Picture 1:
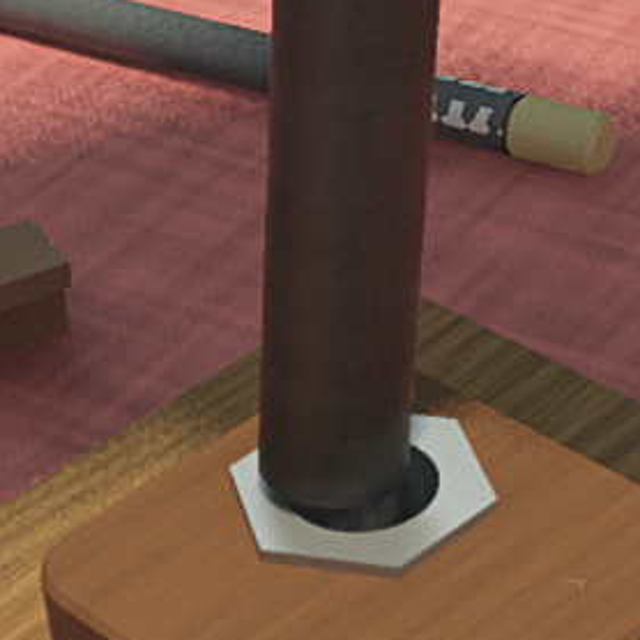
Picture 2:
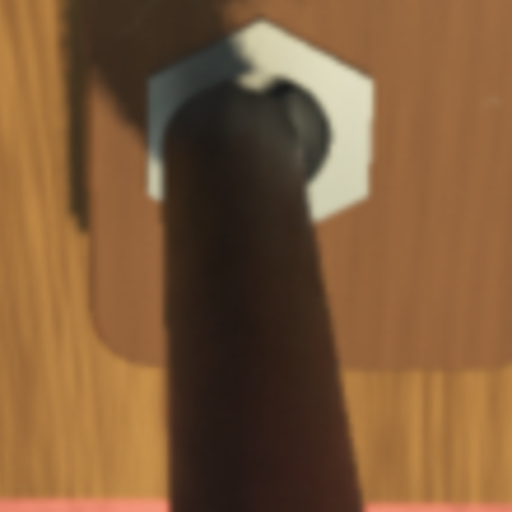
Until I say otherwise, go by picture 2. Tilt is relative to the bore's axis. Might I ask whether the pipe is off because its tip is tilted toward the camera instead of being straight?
No

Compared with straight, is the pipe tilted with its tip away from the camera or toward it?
It's tilted with its tip away from the camera.

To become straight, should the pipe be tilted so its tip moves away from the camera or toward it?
It should be tilted so its tip moves toward the camera.

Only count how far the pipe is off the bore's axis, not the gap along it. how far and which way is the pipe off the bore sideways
3 mm left

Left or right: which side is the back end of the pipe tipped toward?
Right

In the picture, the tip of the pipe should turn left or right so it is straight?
right

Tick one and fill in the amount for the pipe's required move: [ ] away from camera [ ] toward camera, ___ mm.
Toward camera, 1 mm
